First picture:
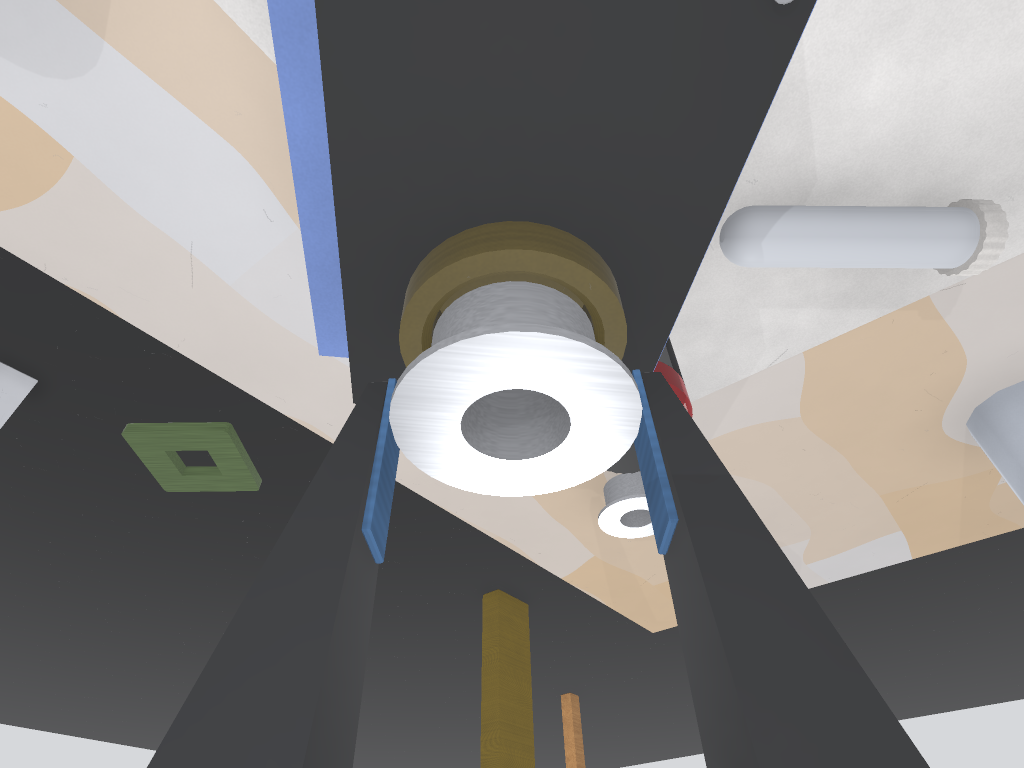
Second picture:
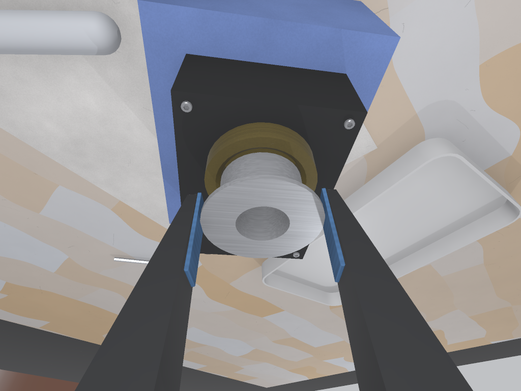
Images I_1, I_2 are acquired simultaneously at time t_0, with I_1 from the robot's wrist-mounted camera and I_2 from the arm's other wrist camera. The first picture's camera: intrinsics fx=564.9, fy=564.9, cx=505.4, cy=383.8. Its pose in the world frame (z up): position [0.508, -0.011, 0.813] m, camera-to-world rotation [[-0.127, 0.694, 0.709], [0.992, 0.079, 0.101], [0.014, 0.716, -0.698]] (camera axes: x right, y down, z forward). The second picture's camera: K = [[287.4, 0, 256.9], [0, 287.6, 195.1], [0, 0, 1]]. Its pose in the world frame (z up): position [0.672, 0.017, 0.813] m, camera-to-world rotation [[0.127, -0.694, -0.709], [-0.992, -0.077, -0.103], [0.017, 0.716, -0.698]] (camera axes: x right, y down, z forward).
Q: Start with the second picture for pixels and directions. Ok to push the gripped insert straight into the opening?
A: Yes. It's lined up and straight, so guide it straight in.
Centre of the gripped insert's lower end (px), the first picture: (513,348)
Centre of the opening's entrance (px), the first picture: (513,347)
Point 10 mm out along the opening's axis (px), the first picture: (514,380)
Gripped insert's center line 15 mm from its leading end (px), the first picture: (514,399)
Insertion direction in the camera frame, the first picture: [-0.01, -0.72, 0.70]
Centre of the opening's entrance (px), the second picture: (261,184)
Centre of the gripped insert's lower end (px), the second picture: (261,184)
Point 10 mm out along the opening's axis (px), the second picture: (261,201)
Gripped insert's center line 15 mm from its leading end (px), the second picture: (262,210)
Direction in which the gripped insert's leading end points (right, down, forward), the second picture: [-0.02, -0.72, 0.70]
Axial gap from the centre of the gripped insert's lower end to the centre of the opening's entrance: 0.2 mm
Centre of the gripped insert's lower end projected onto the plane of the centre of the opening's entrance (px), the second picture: (261,184)
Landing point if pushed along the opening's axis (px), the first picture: (513,347)
